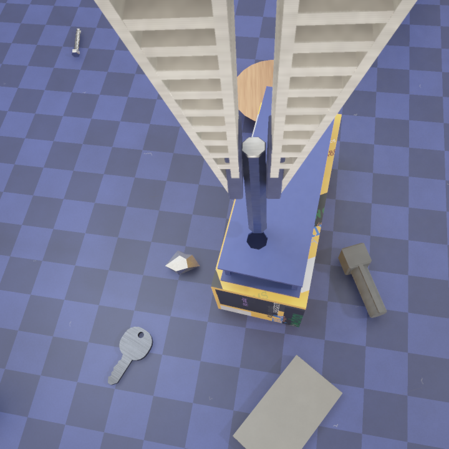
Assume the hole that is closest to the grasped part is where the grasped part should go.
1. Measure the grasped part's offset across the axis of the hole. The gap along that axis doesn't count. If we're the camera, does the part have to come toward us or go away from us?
toward us
